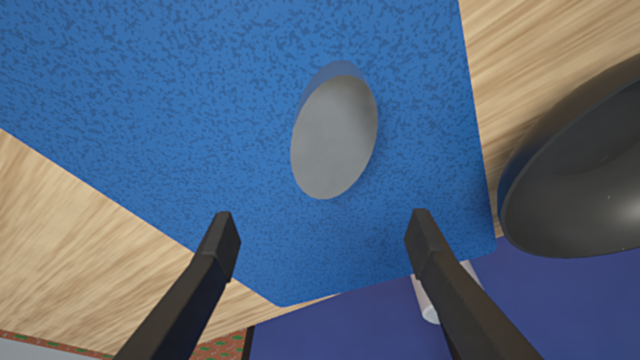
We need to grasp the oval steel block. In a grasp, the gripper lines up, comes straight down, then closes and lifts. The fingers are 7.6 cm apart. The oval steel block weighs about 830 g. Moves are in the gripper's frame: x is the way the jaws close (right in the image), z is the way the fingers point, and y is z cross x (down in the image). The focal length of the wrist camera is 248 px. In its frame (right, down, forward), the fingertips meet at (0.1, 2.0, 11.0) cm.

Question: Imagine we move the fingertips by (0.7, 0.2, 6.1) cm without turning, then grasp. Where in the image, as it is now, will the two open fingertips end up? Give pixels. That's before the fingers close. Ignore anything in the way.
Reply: (272, 154) and (391, 151)

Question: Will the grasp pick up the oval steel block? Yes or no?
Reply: No
